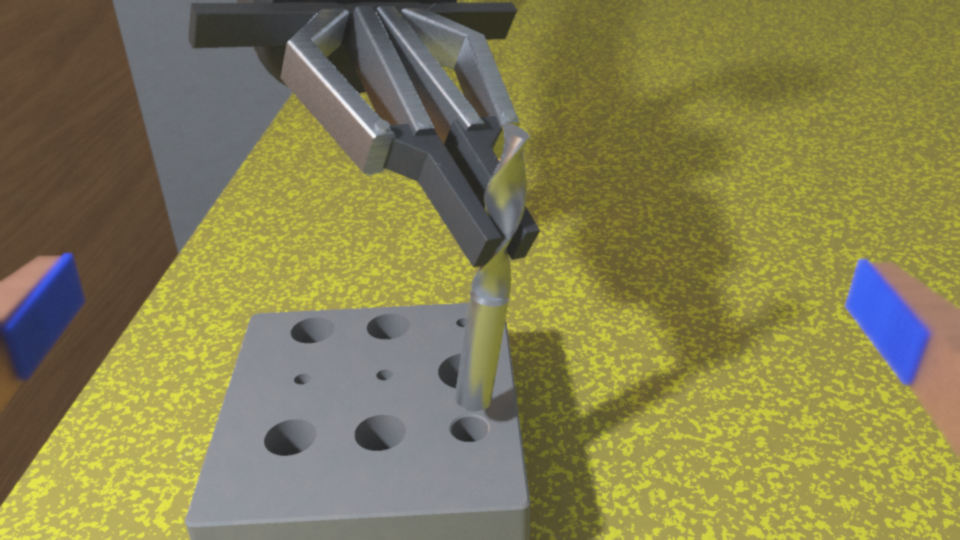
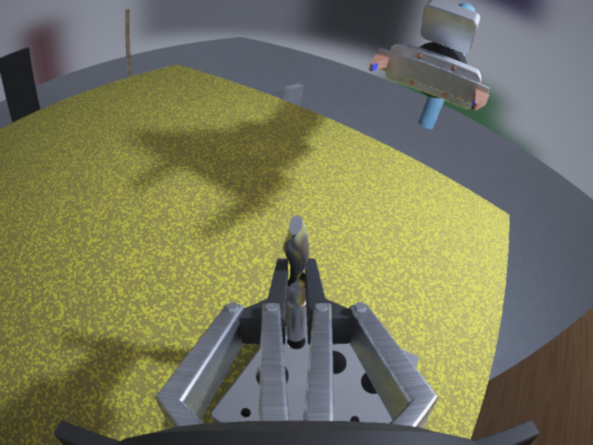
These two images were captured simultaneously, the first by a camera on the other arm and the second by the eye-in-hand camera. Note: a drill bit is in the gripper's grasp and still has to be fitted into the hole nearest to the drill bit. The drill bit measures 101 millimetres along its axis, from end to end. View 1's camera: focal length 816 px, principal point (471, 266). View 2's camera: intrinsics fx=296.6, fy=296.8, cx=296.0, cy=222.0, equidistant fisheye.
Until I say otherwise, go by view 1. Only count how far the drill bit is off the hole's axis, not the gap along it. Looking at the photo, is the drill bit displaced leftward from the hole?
No

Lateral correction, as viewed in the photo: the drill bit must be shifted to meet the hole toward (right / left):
Left

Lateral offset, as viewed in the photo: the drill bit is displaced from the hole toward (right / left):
Right

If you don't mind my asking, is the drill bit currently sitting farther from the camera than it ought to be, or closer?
farther

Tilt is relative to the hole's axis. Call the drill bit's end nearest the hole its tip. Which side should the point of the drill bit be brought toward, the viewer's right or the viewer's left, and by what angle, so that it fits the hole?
The viewer's right, 9°

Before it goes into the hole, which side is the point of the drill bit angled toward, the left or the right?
It's angled toward the left.

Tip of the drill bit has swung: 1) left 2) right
1

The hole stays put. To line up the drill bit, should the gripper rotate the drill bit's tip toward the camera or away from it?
Rotate the tip 3° away from the camera.

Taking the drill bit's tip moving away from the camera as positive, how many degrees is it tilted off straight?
-3°
